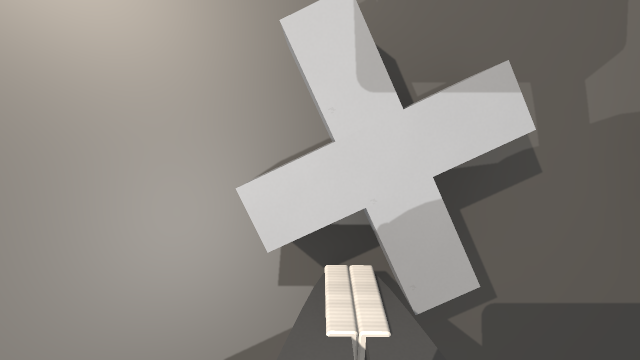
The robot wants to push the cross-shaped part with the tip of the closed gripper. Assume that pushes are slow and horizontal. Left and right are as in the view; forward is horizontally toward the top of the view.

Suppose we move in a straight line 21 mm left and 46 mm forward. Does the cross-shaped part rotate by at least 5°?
Yes.

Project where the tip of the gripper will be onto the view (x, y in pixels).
(283, 136)

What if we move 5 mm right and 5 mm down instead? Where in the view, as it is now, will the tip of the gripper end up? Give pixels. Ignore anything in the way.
(362, 271)

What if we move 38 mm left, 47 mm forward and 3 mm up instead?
(225, 132)
